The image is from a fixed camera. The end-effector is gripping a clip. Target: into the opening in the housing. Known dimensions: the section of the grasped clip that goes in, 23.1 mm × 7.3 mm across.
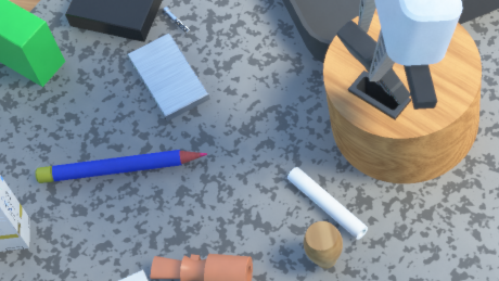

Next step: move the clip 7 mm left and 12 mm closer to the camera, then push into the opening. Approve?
No. That move goes the wrong way. Swing the clip's tail end 20 degrees right and 5 degrees closer to the camera, pivoting on its tip. Twist it 16 degrees counterclockwise, as seen from its tail end. Shift the clip 7 mm left and 12 mm farther from the camera. Then slide it straight in.
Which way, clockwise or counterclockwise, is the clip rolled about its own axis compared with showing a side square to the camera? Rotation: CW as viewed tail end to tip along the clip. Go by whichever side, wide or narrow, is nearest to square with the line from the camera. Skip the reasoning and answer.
counterclockwise
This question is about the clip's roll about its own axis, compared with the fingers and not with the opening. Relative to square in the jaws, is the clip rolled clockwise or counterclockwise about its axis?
counterclockwise
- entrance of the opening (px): [379, 93]
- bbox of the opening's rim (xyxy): [354, 75, 403, 111]
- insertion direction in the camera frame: [0.02, 0.46, 0.89]
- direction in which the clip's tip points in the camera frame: [0.36, 0.47, 0.80]
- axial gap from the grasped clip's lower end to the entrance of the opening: 23 mm
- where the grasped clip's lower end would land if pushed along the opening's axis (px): [395, 113]
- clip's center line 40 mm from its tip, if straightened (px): [390, 43]
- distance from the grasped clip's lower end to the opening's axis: 14 mm
